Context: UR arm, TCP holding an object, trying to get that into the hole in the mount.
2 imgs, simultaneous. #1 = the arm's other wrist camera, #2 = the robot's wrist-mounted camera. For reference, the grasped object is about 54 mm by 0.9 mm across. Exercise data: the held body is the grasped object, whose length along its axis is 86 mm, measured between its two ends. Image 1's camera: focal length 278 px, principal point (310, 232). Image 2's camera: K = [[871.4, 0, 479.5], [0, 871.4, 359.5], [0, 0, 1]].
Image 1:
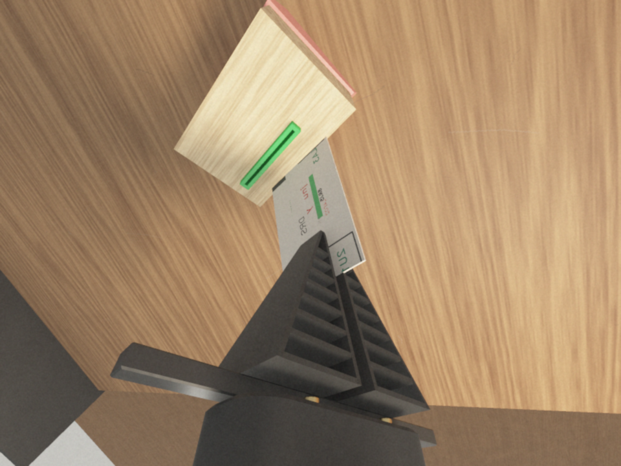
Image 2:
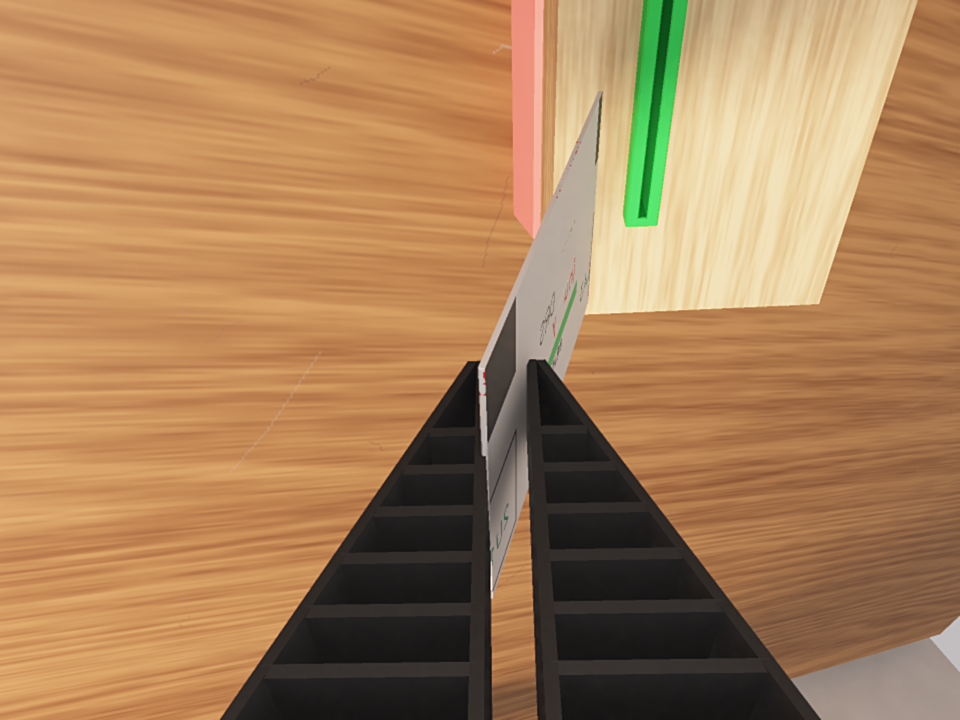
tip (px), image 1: (297, 164)
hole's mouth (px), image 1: (268, 159)
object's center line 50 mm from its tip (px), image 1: (309, 225)
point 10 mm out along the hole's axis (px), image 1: (266, 166)
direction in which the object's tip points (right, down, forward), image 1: [-0.17, -0.82, 0.54]
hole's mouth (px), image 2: (654, 115)
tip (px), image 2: (593, 205)
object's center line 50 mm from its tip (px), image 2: (540, 349)
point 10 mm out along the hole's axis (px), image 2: (662, 140)
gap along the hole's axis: 11 mm
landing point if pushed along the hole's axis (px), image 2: (587, 178)
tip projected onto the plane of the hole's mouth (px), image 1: (297, 157)
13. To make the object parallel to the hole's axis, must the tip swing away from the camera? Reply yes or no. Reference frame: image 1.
yes
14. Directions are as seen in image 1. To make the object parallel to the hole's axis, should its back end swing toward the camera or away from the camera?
toward
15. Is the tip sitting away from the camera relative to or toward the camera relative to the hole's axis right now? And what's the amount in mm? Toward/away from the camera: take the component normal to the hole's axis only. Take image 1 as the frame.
toward, 7 mm
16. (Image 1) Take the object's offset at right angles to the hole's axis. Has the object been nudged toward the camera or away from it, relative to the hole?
Toward it
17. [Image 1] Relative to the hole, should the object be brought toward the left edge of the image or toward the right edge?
It should be brought toward the left edge.
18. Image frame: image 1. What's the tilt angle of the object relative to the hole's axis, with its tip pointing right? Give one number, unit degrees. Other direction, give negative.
-13
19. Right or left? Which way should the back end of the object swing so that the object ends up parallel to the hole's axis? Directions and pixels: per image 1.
left
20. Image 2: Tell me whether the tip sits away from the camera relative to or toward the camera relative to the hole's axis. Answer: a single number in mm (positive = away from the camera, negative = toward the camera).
11
